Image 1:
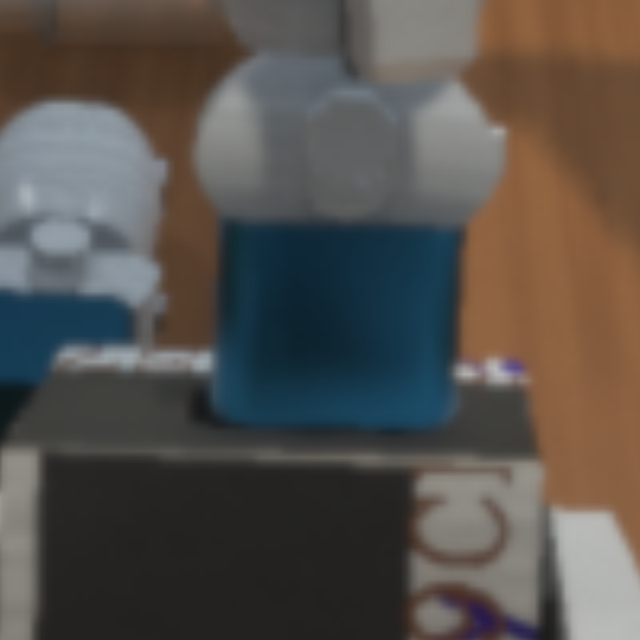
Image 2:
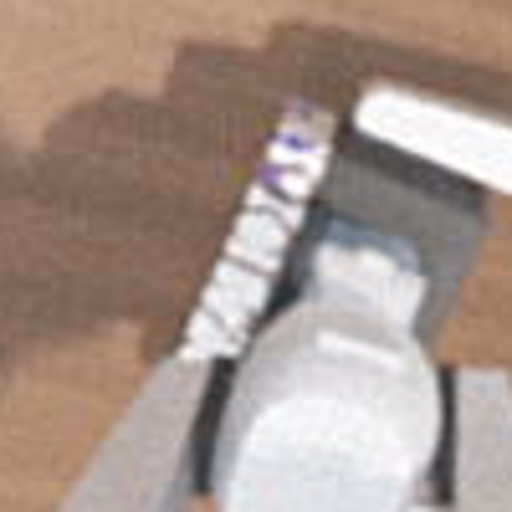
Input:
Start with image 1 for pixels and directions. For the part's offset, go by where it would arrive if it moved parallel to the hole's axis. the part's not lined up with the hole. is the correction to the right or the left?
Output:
to the left

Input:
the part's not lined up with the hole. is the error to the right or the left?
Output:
to the right

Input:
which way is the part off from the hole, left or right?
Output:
right

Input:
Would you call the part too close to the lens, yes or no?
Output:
Yes

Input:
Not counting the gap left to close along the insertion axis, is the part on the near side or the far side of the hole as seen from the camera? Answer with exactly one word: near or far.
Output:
near

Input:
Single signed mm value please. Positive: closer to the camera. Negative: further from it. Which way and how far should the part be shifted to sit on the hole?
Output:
-1.3
